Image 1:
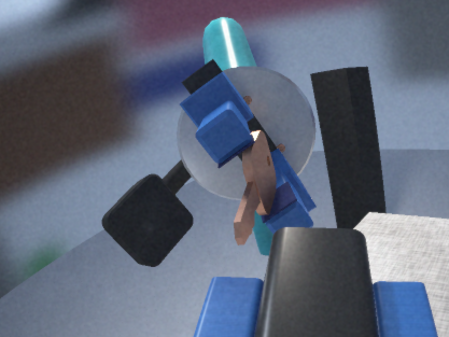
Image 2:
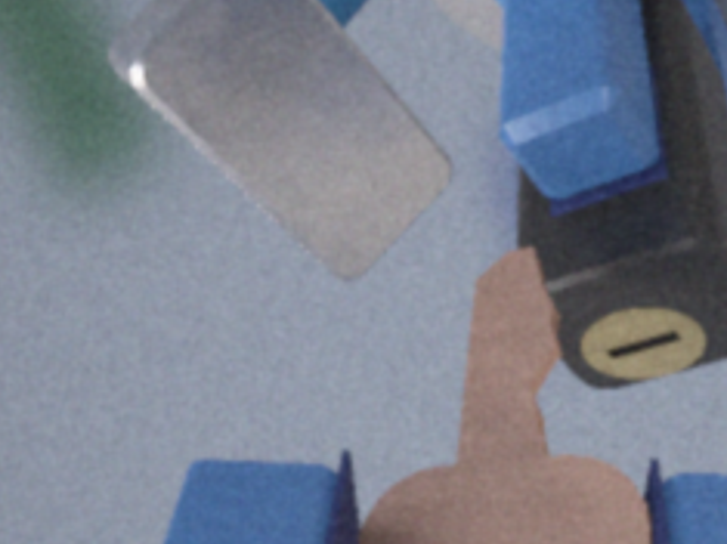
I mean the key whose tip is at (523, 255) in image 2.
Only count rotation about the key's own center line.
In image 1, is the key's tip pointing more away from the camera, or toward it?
Toward
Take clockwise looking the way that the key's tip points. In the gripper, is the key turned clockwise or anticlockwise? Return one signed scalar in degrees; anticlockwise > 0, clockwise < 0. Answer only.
21
